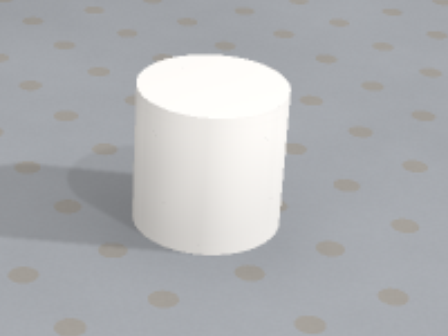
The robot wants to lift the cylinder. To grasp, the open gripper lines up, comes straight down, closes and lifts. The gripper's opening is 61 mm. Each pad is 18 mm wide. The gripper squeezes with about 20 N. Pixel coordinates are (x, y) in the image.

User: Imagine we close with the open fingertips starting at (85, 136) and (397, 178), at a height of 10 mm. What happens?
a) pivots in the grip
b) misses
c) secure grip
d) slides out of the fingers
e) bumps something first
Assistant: c
